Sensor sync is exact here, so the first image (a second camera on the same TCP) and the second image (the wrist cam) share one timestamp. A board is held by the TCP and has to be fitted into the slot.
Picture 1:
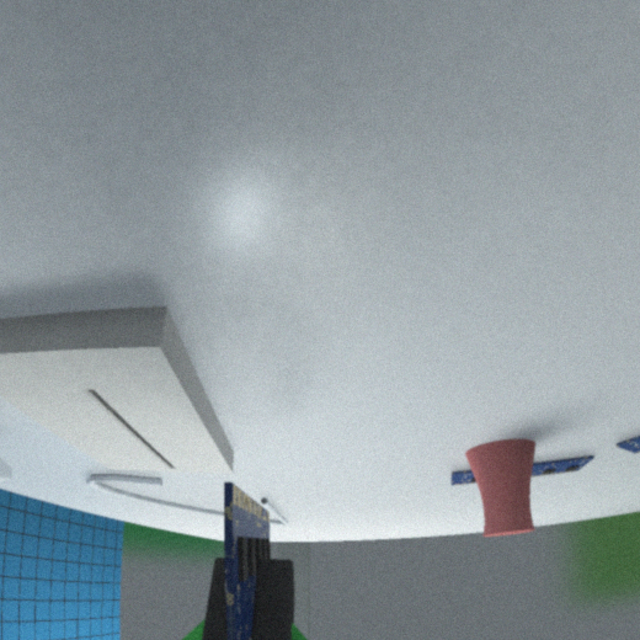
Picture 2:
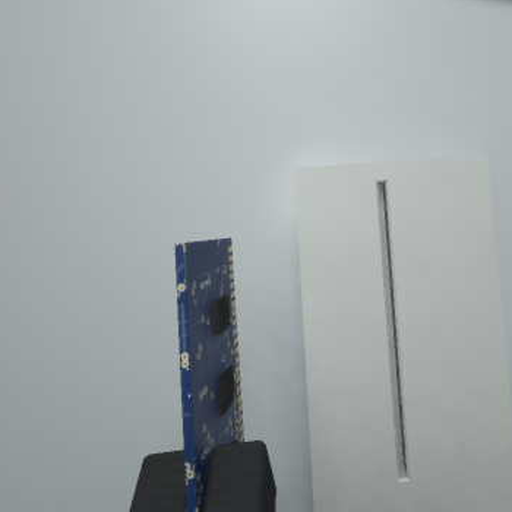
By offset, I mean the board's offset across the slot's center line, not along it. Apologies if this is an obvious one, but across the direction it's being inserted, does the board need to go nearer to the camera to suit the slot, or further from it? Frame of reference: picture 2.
nearer
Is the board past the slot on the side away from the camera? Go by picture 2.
Yes
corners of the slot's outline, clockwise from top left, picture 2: x=378, y=187, x=385, y=187, x=407, y=473, x=399, y=474
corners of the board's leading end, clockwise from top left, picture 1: x=225, y=482, x=233, y=482, x=269, y=511, x=264, y=511
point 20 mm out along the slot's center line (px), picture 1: x=134, y=501
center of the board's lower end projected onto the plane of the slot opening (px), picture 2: x=252, y=380
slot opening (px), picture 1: x=140, y=439
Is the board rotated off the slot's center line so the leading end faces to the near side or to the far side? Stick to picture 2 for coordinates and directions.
far side
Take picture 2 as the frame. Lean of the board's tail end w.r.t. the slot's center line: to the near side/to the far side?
near side
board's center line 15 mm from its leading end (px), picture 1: x=255, y=556
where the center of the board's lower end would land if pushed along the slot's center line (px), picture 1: x=256, y=431
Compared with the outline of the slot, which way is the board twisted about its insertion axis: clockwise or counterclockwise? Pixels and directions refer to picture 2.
It's twisted counterclockwise.
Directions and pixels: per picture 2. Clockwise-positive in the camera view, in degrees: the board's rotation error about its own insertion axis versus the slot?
-2°
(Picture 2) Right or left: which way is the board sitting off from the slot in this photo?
left
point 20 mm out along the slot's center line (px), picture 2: x=408, y=351
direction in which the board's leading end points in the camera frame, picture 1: [-0.04, -0.96, 0.28]
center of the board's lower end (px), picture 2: x=239, y=417
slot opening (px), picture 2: x=392, y=326
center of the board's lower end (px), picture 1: x=254, y=501
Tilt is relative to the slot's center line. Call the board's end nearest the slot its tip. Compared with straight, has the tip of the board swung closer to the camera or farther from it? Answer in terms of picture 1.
closer
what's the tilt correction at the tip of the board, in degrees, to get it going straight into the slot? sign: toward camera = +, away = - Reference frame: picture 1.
-3°
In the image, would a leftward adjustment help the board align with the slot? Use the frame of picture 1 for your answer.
Yes
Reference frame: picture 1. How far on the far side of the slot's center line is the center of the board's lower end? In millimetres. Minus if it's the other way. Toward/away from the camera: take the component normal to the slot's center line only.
-20
